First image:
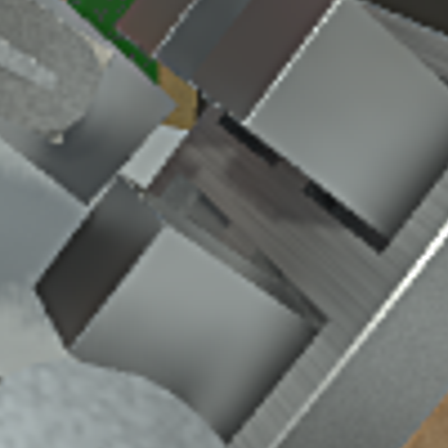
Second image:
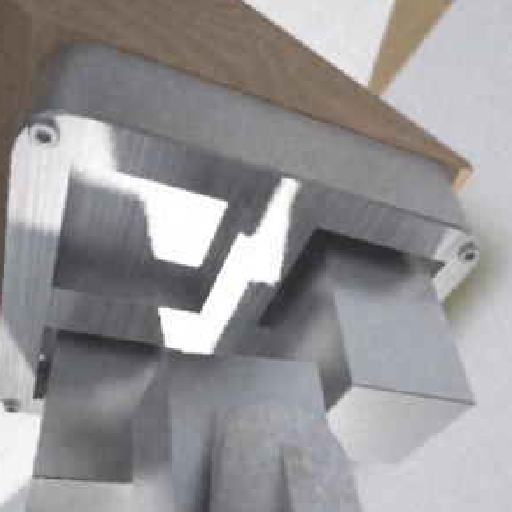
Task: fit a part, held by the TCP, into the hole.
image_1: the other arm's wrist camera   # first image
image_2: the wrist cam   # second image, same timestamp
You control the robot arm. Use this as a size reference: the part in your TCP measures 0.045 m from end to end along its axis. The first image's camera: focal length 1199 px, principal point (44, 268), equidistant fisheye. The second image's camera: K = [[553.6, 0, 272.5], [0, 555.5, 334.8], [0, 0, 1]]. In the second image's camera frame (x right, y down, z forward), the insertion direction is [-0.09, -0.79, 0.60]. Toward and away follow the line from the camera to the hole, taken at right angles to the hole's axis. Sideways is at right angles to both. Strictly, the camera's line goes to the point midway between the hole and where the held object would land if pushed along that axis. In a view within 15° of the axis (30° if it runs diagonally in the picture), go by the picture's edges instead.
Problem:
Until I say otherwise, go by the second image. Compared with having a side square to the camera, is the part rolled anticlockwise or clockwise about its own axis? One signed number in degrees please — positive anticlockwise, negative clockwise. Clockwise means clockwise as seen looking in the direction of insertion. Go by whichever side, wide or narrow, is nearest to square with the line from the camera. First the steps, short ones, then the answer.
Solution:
Across its tip, its midline runs from (147, 384) to (284, 392)
Square to the camera, that would run from (146, 396) to (291, 381)
So it's rolled about 21° clockwise
Answer: -21
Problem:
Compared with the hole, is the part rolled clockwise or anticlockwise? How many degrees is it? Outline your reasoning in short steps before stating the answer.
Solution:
Across its tip, its midline runs from (147, 384) to (284, 392)
Matched to the hole, that would run from (147, 384) to (284, 392)
So it's rolled about 0°
Answer: 0°
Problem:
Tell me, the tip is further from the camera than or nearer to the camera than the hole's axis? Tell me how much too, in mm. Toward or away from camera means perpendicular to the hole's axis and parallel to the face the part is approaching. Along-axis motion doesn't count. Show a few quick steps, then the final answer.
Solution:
The second image: tip at (219, 388), hole at (146, 250)
The first image: tip at (108, 132), hole at (158, 254)
Let g be the gap along the axis, d the offset away from the second image's camera, and s the offset to the right in the second image
s ≈ 14.9 mm
In the second image it looks 25.2 mm out along the axis: 0.69 g + 0.72 d - 0.06 s = 25.2
In the first image it looks 23.4 mm out along the axis: 0.88 g - 0.47 d + 0.06 s = 23.4
Solving: g = 29.7 mm, d = 7.8 mm
Answer: further, 7.8 mm
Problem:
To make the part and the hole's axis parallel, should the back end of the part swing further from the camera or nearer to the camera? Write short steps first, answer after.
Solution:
Tip at (219, 388)
10 mm back along its center line: (224, 437)
If it were straight, that would be at (221, 435)
The difference has a component of 3.4 px further from the camera
At about 2.56 px/mm, that's 3.4 / 2.56 = 1.3 mm
Its back end leans asin(1.3 / 10) = 7° that way, so its tip points nearer to the camera
Answer: nearer
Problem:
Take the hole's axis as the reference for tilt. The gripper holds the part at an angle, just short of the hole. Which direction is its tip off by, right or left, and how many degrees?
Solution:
Left, 3 degrees
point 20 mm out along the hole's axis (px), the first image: (92, 210)
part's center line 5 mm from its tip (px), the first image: (93, 119)
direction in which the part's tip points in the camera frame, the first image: [0.69, 0.51, 0.52]
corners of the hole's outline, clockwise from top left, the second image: (71, 160), (251, 209), (200, 315), (50, 286)
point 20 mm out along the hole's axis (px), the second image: (141, 324)
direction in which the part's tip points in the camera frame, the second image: [-0.13, -0.87, 0.48]
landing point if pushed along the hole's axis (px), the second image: (215, 277)
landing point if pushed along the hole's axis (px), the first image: (207, 203)
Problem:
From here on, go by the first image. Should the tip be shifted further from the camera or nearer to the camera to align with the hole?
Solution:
further
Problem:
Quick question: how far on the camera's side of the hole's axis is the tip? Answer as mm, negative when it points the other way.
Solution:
5.2
